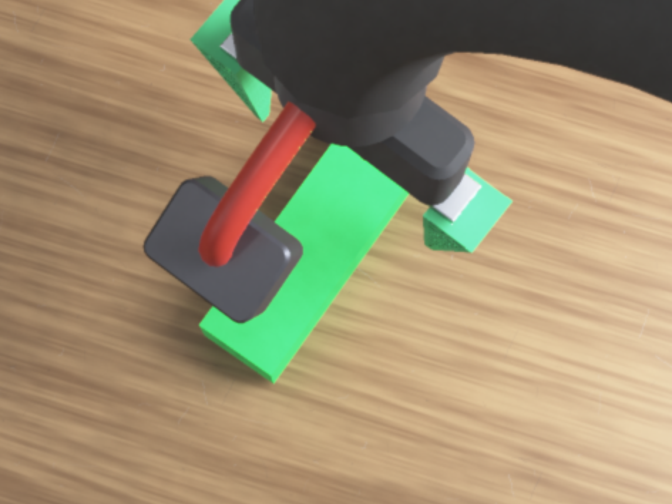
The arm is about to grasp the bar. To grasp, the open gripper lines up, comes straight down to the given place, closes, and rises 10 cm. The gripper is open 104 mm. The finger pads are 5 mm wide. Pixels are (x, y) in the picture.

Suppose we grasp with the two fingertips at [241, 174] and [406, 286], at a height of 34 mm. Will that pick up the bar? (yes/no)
no
